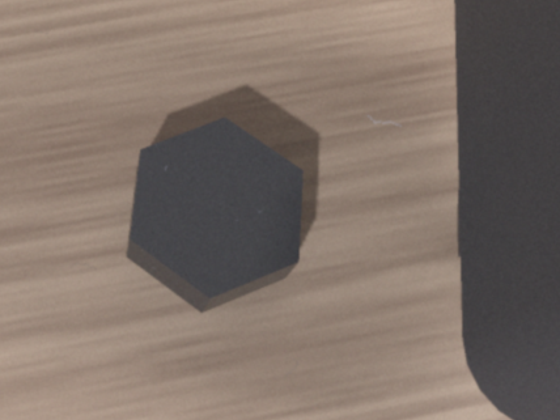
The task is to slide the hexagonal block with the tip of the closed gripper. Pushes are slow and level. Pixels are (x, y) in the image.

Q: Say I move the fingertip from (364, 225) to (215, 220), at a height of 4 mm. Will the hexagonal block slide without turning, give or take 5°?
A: Yes
